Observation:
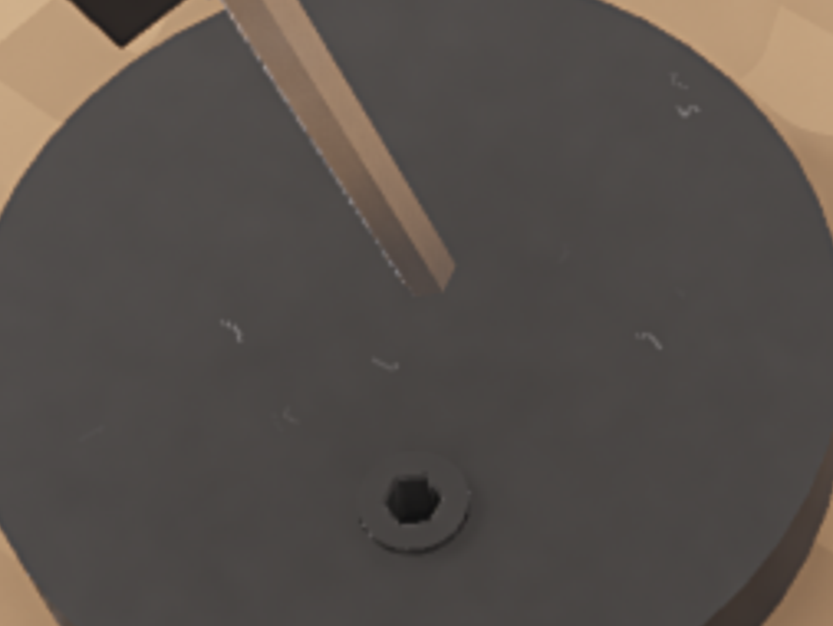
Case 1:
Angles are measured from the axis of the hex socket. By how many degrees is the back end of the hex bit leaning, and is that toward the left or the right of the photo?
10°, toward the left.
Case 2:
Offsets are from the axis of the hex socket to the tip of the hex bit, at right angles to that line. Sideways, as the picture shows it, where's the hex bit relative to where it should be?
Too far right
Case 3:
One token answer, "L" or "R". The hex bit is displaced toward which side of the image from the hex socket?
R
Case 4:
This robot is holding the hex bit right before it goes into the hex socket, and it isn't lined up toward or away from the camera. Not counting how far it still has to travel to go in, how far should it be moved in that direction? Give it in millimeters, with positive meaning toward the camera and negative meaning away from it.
+4.6 mm
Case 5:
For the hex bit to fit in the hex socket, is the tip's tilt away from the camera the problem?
Yes
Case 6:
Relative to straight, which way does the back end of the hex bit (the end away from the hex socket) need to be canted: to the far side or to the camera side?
Far side
